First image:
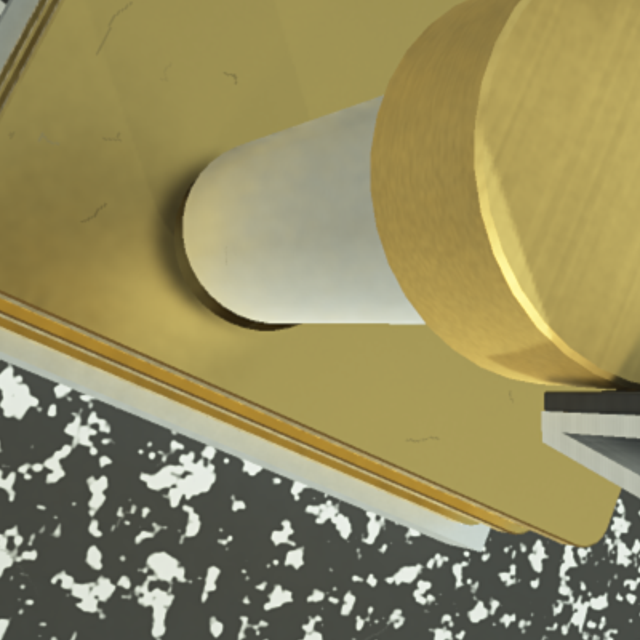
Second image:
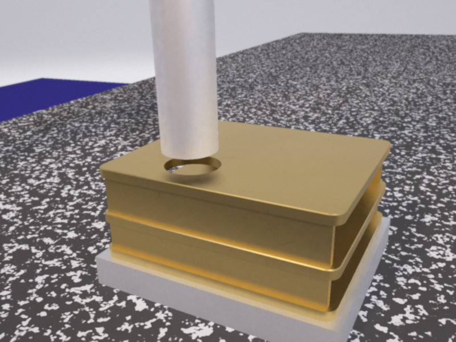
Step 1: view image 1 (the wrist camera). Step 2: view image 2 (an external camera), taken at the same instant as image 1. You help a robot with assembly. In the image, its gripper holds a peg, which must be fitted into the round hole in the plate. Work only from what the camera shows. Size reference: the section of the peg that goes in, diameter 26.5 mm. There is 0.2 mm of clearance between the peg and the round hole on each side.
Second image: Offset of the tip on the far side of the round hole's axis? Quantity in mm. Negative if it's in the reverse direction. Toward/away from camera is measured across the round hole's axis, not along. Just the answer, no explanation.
0.9
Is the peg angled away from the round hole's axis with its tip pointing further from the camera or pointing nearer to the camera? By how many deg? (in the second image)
2.1 degrees further
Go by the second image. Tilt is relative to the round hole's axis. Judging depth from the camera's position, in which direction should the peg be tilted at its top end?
Away from the camera's position
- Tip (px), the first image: (275, 232)
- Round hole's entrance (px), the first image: (265, 242)
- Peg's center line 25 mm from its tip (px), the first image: (342, 221)
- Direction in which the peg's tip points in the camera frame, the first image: [-0.58, -0.02, 0.81]
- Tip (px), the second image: (190, 149)
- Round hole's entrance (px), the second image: (192, 164)
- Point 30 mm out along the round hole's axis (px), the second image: (189, 101)
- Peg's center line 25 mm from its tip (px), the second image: (187, 95)
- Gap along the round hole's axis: 7.4 mm
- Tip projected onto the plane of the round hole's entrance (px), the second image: (190, 164)
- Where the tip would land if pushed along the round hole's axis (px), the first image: (258, 236)
